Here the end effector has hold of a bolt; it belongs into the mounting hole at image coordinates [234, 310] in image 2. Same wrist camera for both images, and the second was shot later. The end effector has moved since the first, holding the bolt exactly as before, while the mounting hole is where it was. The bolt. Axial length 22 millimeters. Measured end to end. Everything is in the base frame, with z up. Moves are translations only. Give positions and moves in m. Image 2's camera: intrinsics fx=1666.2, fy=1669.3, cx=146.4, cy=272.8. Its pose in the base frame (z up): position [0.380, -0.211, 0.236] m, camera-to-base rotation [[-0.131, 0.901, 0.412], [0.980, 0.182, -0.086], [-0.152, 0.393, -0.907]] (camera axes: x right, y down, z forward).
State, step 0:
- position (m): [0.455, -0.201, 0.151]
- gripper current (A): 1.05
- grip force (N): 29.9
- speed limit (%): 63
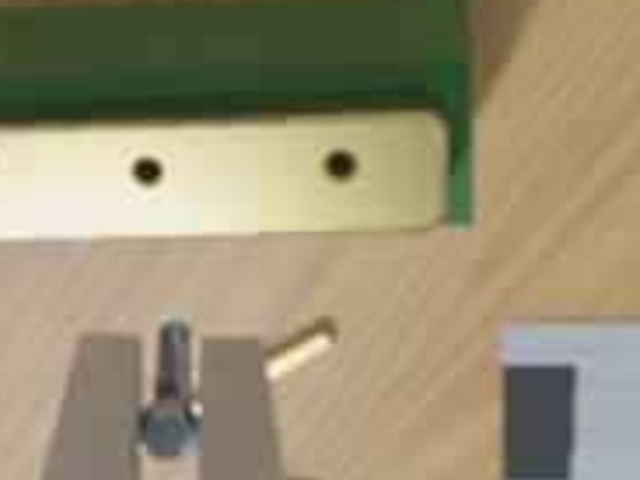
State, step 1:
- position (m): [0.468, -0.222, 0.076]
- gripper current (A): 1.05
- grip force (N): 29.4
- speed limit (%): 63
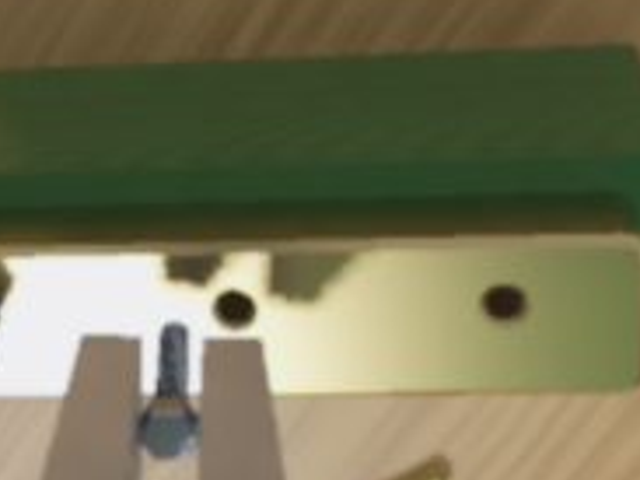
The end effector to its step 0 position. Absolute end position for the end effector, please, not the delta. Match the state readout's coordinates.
[0.455, -0.201, 0.151]
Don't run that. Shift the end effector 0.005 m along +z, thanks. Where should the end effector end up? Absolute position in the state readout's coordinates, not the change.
[0.468, -0.222, 0.081]
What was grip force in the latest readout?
29.4 N
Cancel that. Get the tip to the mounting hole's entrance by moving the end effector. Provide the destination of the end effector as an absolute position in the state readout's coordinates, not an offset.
[0.467, -0.216, 0.069]
